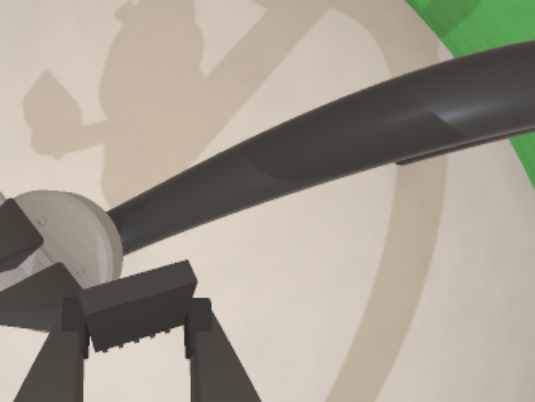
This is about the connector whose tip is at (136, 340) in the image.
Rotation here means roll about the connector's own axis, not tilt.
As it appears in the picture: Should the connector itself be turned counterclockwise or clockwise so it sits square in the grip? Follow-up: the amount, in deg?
18 deg clockwise
